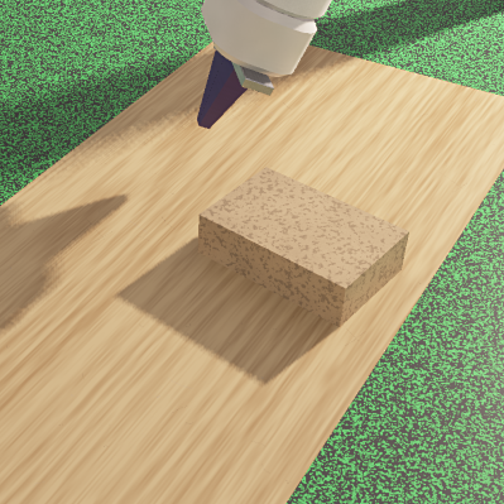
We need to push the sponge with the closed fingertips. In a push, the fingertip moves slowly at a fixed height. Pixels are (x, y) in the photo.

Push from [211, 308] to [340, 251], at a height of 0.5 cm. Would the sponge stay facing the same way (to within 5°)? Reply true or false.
false

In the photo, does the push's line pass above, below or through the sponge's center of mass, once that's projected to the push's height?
Below it

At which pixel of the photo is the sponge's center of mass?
[300, 242]

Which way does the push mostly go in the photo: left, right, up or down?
right
